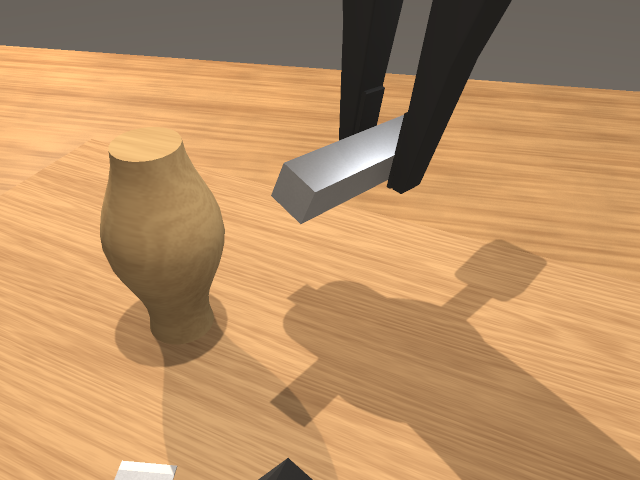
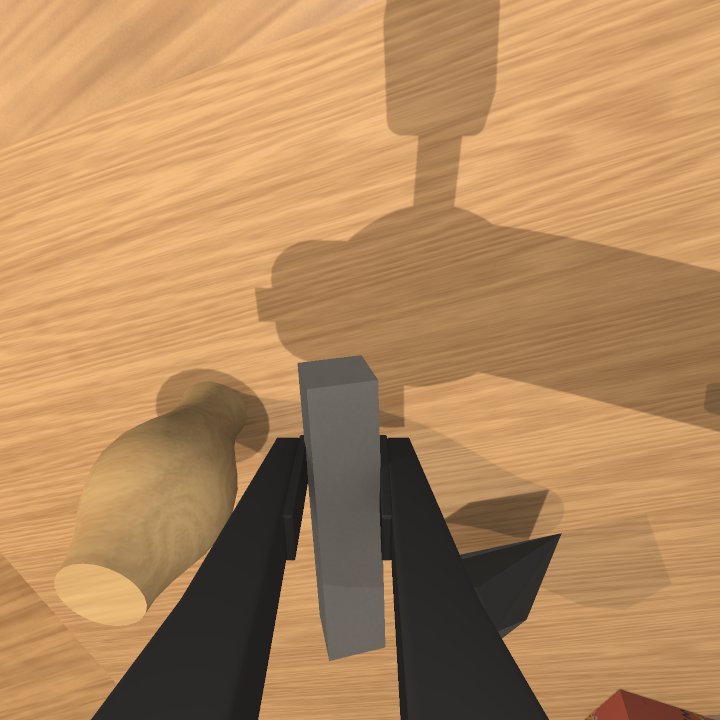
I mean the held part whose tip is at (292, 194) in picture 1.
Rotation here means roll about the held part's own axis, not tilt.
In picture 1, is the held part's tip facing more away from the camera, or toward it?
toward
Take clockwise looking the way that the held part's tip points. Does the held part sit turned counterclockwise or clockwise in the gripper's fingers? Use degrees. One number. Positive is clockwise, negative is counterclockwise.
-14
